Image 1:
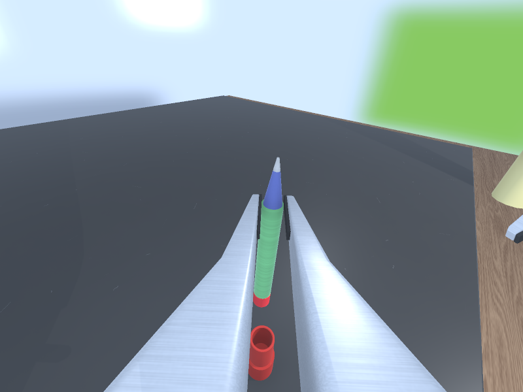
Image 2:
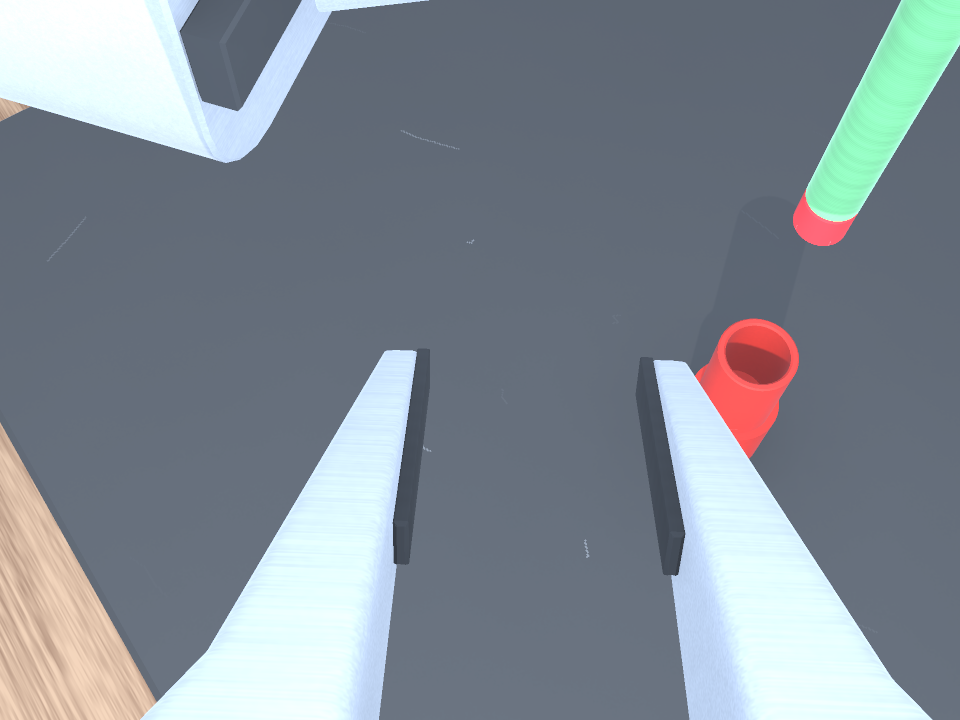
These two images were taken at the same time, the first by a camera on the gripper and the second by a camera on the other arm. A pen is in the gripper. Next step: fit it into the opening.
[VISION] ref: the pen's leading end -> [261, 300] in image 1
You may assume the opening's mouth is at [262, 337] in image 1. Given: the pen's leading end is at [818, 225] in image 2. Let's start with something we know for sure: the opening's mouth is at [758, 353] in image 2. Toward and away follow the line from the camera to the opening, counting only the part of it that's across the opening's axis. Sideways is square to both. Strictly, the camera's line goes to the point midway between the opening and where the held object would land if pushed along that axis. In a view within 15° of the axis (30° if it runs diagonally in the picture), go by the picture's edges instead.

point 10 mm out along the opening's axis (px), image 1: [262, 331]
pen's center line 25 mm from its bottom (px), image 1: [264, 275]
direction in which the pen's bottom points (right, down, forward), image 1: [-0.07, 0.84, 0.54]
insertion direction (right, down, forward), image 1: [-0.05, 0.84, 0.55]
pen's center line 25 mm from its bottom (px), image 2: [858, 152]
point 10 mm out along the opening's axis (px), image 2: [768, 334]
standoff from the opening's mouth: 51.6 mm
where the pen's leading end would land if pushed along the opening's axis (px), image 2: [757, 341]
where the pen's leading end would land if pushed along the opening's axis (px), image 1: [258, 339]

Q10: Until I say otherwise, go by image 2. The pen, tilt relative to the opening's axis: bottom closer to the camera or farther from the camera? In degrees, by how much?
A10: 1 degree farther

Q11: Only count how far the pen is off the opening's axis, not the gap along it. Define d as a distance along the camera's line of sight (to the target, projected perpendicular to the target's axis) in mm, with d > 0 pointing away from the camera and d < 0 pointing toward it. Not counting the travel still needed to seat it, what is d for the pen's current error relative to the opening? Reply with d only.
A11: 2.9

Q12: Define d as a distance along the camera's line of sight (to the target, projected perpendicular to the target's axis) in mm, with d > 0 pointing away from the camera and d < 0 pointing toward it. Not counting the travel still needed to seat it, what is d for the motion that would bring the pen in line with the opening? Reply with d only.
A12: -2.9

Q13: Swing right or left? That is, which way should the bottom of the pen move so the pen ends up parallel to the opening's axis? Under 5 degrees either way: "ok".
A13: ok

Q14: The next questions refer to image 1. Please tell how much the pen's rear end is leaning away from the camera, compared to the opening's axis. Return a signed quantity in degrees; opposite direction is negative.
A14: 0
